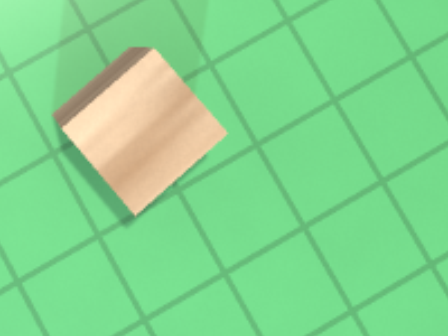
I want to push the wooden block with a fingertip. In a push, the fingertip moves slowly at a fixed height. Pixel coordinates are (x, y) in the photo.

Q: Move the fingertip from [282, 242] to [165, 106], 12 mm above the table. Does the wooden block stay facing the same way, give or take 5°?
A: No.
